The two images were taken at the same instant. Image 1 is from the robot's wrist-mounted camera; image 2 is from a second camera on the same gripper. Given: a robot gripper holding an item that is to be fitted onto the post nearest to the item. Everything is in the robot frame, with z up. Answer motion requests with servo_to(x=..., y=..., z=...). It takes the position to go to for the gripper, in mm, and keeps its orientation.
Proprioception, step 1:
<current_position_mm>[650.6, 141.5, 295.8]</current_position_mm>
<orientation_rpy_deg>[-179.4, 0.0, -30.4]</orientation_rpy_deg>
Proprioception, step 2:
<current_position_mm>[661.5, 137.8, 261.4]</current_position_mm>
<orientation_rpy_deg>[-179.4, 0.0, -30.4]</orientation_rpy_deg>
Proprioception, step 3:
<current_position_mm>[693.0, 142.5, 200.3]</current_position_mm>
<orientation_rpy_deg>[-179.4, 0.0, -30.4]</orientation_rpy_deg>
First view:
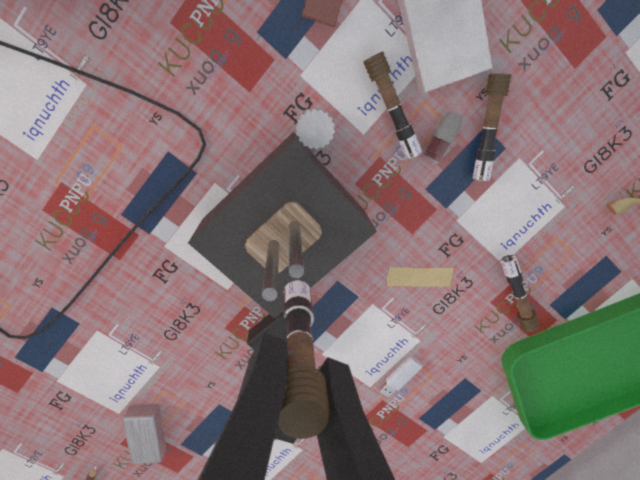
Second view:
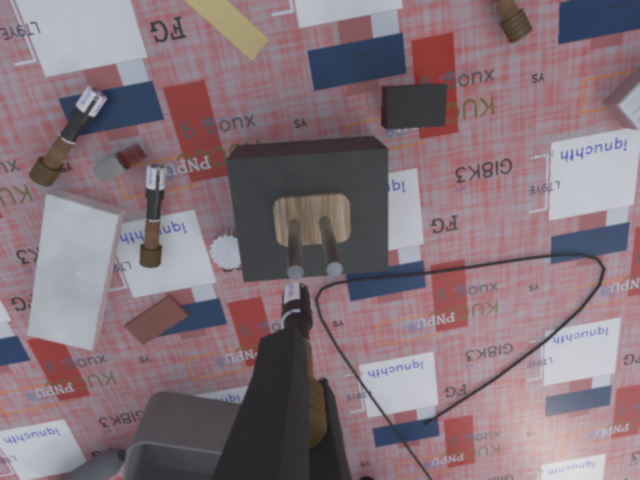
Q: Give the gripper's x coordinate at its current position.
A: 693.0 mm
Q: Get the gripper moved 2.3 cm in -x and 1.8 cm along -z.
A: servo_to(x=670.0, y=142.5, z=182.3)
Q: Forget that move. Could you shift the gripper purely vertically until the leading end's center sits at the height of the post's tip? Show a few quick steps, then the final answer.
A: Now at [693.0, 142.5, 200.3]
Move by [0.0, 0.0, -21.5]
x: 693.0 + 0.0 = 693.0
y: 142.5 + 0.0 = 142.5
z: 200.3 - 21.5 = 178.8
So: servo_to(x=693.0, y=142.5, z=178.8)
